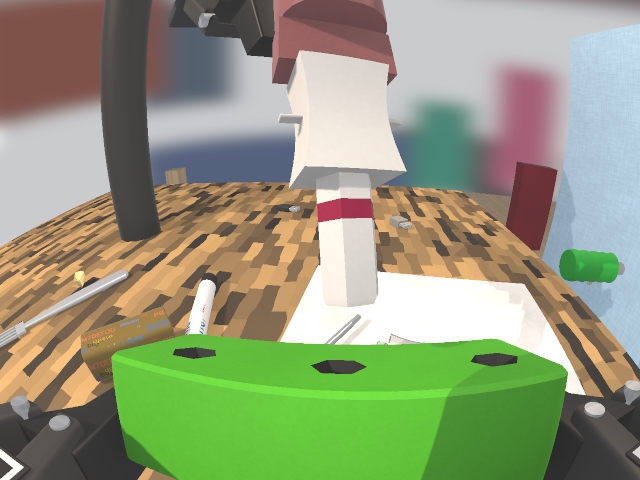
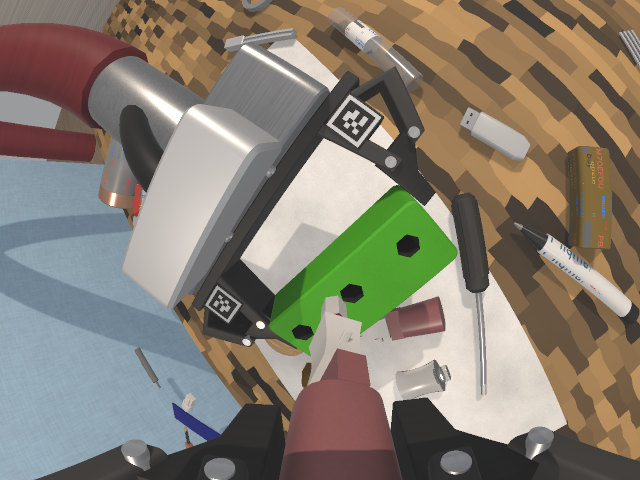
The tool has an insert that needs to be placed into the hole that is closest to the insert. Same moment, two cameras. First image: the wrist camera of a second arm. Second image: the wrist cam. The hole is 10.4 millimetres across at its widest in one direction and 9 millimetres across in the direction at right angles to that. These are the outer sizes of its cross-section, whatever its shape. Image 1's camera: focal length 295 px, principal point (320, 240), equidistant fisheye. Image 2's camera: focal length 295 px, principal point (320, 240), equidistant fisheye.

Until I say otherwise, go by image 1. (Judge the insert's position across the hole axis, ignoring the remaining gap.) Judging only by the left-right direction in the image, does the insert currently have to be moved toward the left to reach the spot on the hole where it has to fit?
Yes
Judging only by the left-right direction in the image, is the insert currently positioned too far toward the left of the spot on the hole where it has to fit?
No
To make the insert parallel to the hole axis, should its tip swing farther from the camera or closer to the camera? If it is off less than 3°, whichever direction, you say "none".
closer
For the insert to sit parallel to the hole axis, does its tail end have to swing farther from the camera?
yes
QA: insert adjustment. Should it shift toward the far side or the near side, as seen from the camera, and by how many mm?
Far side, 8.9 mm
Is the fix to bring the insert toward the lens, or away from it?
Away from the lens, 8.9 mm.
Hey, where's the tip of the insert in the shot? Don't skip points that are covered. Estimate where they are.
(352, 302)
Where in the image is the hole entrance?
(338, 366)
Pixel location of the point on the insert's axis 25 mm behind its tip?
(340, 140)
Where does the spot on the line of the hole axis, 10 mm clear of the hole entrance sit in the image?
(339, 312)
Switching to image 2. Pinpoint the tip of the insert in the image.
(333, 304)
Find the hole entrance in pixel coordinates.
(352, 293)
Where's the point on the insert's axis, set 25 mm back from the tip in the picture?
(335, 349)
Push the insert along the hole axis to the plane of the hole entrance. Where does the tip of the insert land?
(332, 285)
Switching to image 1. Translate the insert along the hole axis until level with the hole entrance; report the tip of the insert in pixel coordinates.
(350, 382)
